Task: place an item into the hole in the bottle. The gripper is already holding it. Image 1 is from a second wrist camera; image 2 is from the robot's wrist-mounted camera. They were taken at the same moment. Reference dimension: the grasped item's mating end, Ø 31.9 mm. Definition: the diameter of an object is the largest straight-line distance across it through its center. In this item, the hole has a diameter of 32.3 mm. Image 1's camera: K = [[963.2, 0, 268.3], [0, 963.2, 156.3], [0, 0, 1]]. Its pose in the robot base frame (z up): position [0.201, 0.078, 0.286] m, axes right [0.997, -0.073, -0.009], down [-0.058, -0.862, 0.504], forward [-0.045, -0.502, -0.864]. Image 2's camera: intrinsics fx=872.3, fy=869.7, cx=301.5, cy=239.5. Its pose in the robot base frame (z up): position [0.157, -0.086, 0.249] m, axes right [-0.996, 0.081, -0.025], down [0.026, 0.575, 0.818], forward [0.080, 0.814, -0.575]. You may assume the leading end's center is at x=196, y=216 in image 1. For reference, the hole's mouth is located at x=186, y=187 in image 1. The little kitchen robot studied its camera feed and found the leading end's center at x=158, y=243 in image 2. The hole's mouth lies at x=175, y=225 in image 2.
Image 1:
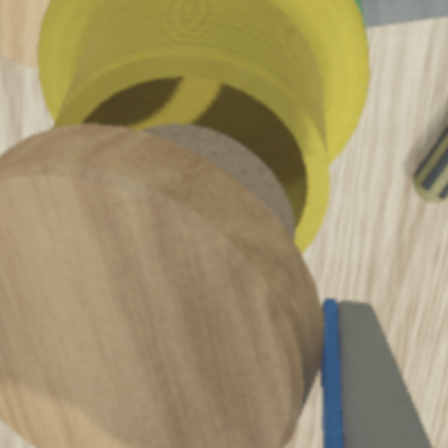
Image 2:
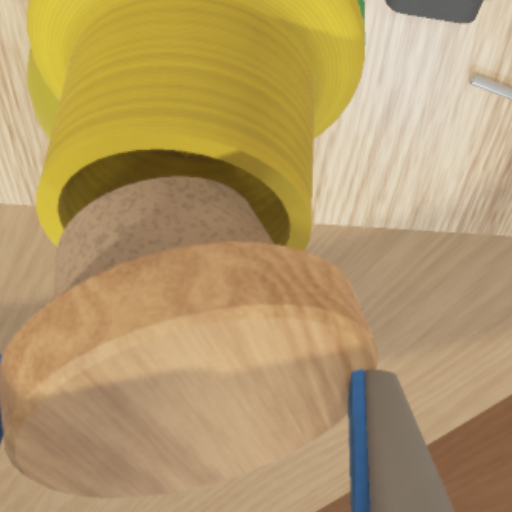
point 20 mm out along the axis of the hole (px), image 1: x=172, y=279
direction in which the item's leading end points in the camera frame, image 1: [0.32, -0.48, 0.82]
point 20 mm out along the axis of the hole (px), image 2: x=158, y=352
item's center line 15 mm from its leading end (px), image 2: x=182, y=336
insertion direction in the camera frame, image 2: [0.02, -0.82, 0.57]
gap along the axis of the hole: 4.3 mm
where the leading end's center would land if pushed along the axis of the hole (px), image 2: x=162, y=217
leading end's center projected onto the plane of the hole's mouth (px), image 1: x=198, y=197

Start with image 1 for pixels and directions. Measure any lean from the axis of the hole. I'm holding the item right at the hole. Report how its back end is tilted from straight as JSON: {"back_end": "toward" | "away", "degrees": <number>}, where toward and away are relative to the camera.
{"back_end": "away", "degrees": 3}

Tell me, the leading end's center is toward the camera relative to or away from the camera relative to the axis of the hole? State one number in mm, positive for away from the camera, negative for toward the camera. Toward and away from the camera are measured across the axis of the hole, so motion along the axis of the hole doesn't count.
+1.4

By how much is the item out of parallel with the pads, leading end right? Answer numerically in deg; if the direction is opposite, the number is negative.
+18

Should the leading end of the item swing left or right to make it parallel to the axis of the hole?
left

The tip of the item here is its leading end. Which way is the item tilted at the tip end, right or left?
Right

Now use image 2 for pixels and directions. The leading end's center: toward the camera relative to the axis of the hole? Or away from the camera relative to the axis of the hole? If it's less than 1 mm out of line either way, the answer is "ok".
toward
